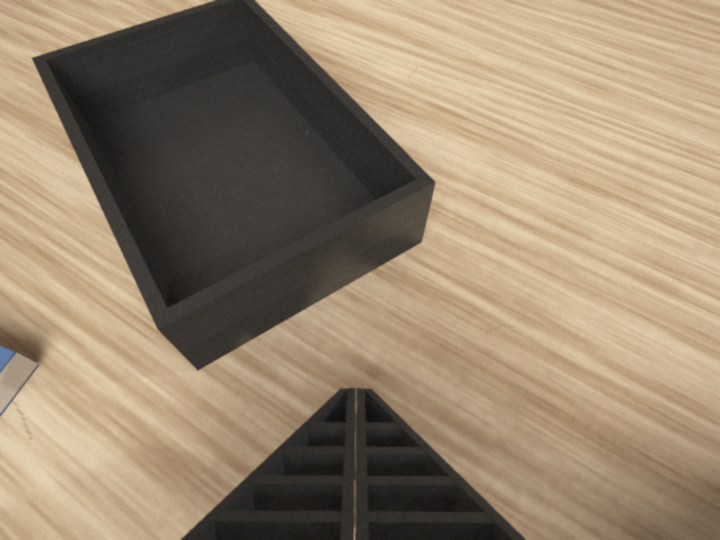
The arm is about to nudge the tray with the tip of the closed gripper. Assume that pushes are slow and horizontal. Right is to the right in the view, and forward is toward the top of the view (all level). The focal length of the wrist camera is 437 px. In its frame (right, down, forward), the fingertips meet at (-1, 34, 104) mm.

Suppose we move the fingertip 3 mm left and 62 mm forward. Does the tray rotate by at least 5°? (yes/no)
yes
